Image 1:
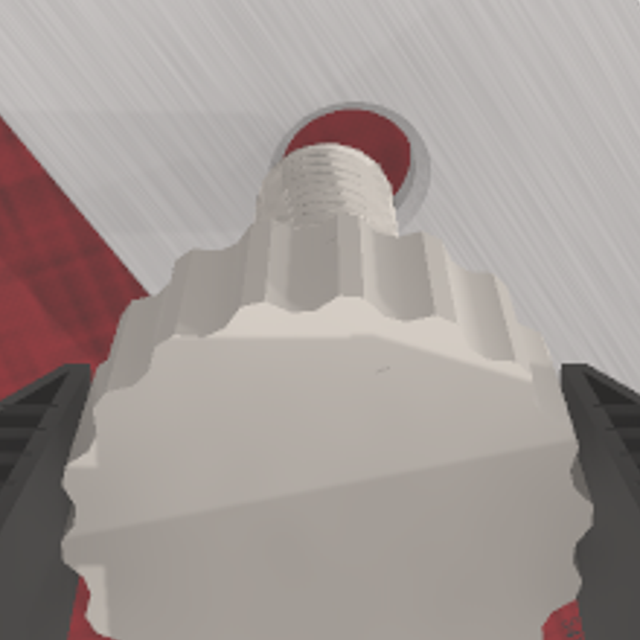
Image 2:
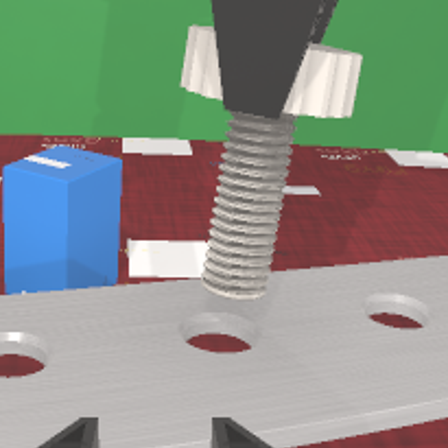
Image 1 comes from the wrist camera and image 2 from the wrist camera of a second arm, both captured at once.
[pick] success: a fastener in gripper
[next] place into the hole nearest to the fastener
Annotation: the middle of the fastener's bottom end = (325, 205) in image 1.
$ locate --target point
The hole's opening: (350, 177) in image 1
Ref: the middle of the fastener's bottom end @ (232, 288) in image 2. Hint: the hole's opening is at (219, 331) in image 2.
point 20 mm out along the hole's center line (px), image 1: (369, 241)
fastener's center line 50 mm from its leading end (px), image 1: (325, 395)
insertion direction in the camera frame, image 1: [-0.12, -0.39, 0.91]
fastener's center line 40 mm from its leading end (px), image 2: (256, 155)
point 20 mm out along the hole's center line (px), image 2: (225, 269)
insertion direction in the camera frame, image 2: [-0.05, 0.92, 0.40]
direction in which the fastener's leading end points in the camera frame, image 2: [-0.14, 0.94, 0.30]
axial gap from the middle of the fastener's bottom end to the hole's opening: 12.0 mm
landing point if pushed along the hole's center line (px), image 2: (229, 324)
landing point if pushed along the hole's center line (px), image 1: (316, 168)
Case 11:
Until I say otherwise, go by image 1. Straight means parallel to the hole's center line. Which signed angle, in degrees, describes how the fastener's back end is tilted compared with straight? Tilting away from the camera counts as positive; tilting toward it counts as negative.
-5°
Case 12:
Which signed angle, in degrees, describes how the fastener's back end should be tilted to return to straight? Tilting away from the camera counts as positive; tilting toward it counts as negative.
+5°
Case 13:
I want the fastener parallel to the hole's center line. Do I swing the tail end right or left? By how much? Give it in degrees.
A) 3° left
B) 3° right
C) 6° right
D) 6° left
C
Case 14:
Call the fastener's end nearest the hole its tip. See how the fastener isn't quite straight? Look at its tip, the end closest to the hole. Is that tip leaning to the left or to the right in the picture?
Right
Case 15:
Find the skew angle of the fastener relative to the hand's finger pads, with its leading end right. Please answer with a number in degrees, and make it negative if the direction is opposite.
0
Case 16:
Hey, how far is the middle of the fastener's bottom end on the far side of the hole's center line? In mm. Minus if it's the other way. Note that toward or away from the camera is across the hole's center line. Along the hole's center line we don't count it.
-3.0
